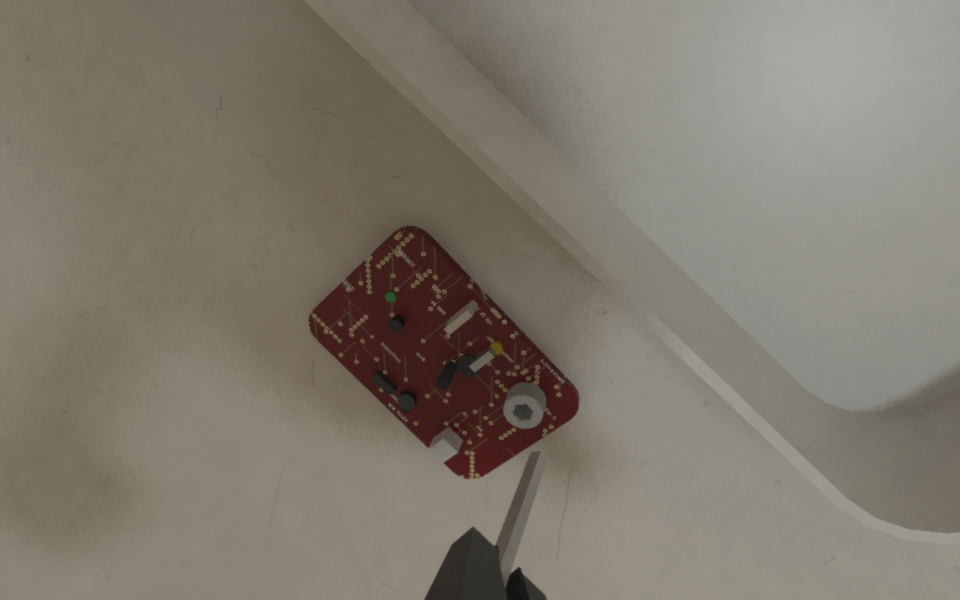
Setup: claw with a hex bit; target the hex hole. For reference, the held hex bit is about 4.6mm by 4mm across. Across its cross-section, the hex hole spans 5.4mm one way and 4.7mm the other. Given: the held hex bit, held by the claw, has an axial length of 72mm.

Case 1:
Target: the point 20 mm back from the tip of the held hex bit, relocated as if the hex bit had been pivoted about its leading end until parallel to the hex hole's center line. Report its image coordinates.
(523, 521)

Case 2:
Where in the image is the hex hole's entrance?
(522, 412)

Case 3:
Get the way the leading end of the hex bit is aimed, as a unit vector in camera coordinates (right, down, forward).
[0.25, -0.27, 0.93]

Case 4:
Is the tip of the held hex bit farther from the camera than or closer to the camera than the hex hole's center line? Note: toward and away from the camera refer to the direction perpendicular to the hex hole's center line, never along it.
closer

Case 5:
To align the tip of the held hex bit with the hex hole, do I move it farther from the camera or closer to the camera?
farther

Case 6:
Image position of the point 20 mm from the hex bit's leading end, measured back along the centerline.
(519, 509)

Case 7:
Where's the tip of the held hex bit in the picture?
(537, 458)

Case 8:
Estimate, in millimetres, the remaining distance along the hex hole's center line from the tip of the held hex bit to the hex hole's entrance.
23.0 mm

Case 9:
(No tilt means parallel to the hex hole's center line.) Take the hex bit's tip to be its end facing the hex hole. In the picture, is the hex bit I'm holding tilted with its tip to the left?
No

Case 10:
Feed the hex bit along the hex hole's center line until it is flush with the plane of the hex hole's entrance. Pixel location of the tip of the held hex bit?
(550, 402)

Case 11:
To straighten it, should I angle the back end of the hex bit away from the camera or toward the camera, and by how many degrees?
Away from the camera, 8 degrees

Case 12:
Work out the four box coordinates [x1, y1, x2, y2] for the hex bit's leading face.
[528, 450, 547, 466]
